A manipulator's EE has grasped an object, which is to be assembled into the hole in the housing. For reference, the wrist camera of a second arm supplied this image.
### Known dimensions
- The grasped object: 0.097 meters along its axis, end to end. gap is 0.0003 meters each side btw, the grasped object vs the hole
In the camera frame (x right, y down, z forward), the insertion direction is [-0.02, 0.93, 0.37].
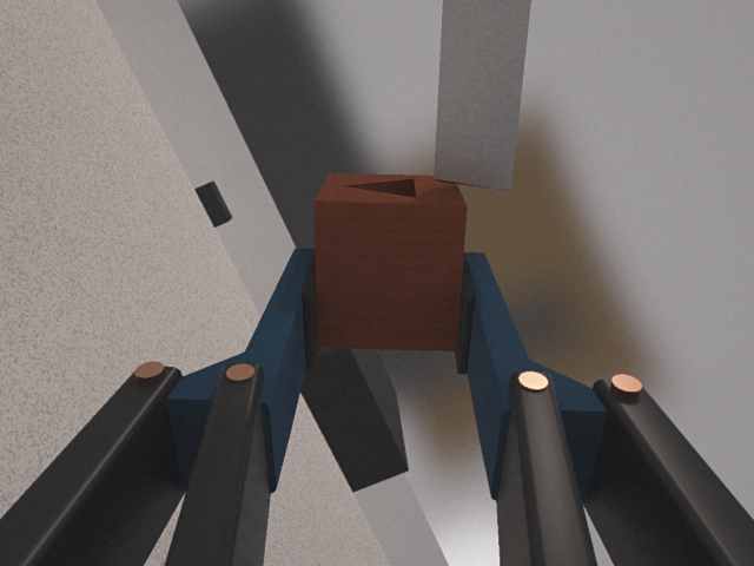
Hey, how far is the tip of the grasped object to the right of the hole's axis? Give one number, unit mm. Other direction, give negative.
21.1
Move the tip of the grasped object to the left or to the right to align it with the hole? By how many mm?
left, 21.1 mm
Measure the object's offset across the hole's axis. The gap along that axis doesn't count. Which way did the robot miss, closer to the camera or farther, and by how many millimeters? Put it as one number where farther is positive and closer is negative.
+2.7 mm
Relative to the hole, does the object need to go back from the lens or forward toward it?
Forward toward the lens, 2.7 mm.
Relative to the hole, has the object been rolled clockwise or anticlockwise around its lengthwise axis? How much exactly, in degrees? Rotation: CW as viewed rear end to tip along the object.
anticlockwise, 3°
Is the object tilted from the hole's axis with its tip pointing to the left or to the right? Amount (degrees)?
0°
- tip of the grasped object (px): [479, 182]
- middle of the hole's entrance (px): [390, 187]
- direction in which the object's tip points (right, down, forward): [-0.01, 0.92, 0.40]
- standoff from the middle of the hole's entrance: 1.3 mm
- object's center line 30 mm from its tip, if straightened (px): [490, 48]
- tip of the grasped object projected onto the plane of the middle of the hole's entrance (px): [478, 187]
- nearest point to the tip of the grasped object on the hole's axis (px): [390, 181]
